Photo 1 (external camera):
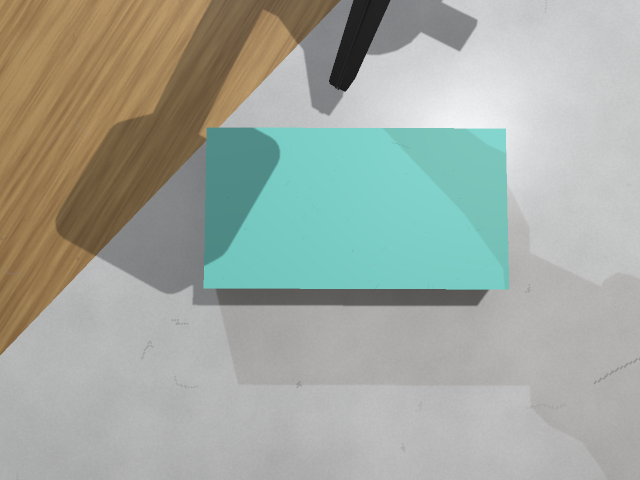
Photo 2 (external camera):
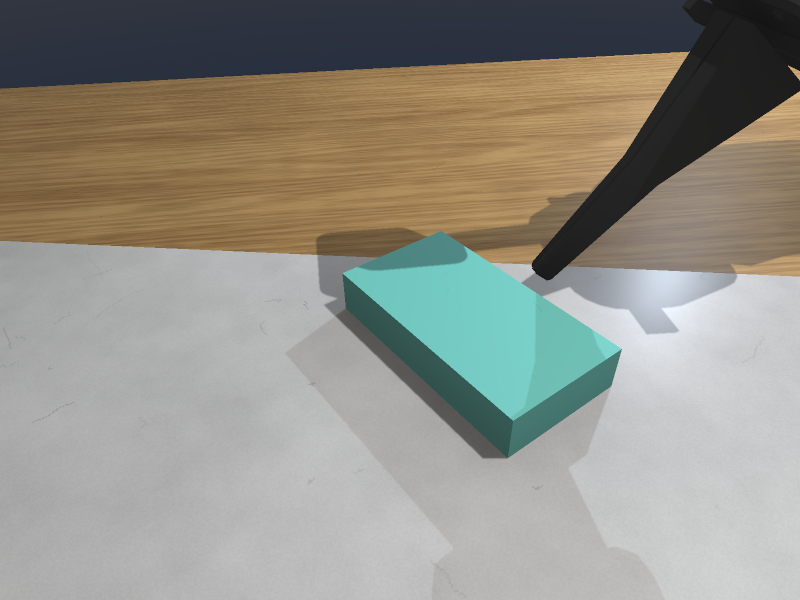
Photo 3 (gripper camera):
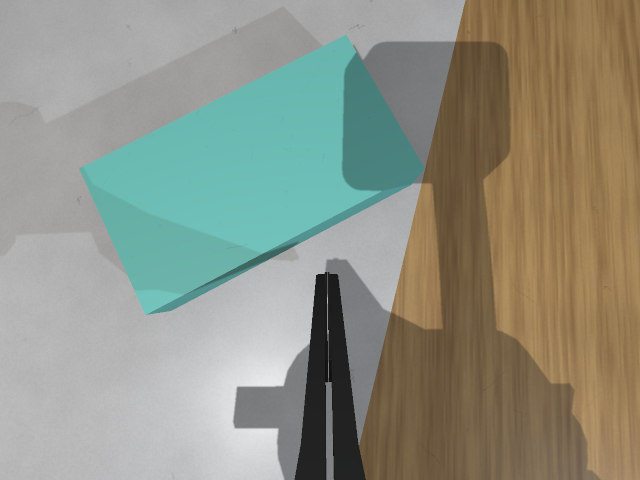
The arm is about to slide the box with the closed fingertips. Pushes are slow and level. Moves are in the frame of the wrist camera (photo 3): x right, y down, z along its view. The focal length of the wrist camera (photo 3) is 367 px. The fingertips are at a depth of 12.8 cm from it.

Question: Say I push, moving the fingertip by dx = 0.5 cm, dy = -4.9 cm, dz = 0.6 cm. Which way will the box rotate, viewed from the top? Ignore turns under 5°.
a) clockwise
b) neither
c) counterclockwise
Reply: c

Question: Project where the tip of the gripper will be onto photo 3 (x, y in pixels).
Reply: (341, 147)
